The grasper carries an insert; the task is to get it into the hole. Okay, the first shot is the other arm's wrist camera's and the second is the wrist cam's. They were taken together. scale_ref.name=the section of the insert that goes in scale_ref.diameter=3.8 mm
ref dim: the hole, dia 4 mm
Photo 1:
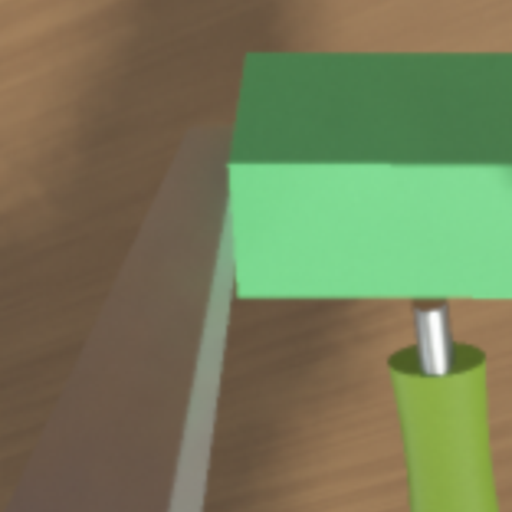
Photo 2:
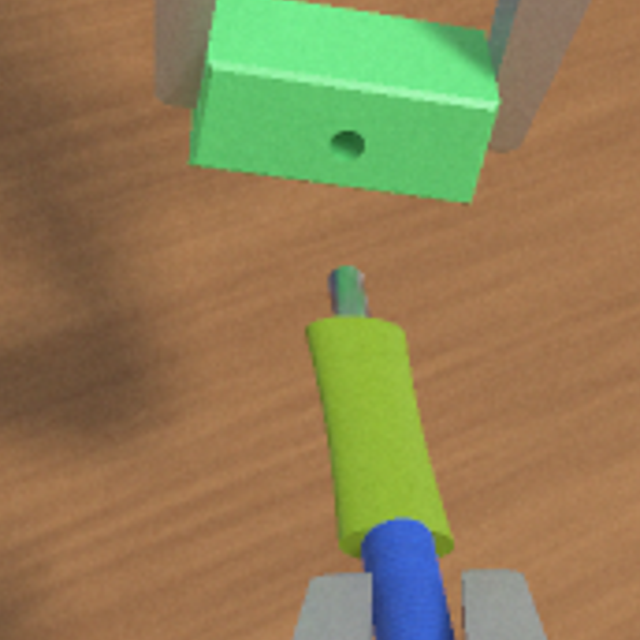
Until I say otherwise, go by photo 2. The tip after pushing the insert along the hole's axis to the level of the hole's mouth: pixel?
(340, 190)
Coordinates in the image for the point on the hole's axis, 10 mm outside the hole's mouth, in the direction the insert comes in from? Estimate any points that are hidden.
(350, 200)
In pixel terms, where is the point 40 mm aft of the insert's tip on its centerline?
(404, 586)
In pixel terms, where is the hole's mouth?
(347, 145)
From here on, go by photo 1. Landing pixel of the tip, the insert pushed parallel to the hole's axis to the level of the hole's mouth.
(429, 182)
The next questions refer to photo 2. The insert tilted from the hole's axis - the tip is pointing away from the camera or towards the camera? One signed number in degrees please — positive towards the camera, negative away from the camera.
0
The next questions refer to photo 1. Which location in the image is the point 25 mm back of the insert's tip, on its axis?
(449, 472)
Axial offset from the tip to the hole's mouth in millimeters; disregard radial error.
15.4 mm
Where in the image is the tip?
(429, 298)
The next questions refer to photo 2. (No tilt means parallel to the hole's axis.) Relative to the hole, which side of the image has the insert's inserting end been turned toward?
Left
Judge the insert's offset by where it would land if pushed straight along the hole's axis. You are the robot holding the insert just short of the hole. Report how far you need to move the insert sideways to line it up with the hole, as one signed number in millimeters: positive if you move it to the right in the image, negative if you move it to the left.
+1.1 mm
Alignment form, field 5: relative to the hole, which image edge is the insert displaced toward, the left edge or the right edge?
Left edge
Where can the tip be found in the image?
(344, 279)
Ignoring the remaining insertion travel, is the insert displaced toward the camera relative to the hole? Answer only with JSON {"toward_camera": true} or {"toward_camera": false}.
{"toward_camera": false}
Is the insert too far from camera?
Yes
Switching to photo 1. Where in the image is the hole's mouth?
(425, 231)
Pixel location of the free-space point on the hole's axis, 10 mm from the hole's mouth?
(426, 309)
